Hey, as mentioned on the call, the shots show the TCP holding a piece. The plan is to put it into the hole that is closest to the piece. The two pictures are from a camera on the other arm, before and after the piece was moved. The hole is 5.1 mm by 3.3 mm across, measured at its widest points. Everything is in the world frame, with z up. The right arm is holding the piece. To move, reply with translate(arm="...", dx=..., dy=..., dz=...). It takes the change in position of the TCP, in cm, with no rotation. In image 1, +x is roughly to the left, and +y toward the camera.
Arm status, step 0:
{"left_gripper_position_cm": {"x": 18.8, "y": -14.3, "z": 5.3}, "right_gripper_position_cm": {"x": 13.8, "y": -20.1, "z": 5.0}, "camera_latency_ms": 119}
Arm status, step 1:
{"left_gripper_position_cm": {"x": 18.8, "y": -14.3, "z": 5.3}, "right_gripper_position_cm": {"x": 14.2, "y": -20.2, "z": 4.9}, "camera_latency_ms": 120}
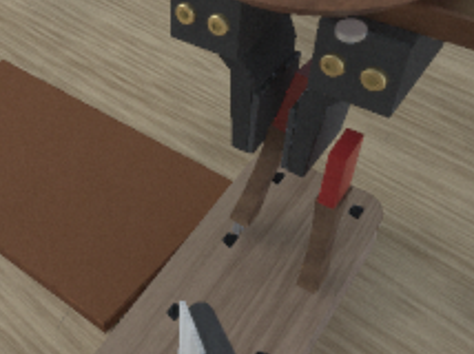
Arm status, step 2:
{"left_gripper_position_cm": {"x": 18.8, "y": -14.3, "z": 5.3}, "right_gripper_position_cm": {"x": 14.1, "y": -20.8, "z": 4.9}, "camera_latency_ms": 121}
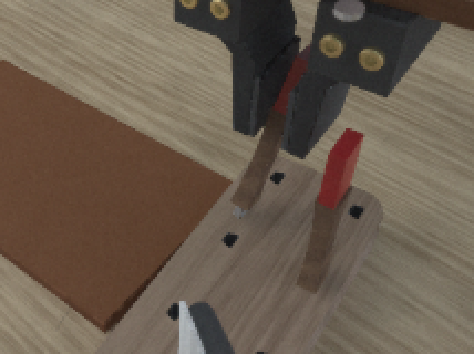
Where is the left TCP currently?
{"x": 18.8, "y": -14.3, "z": 5.3}
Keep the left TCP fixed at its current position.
translate(arm="left", dx=0.0, dy=0.0, dz=0.0)
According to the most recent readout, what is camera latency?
121 ms
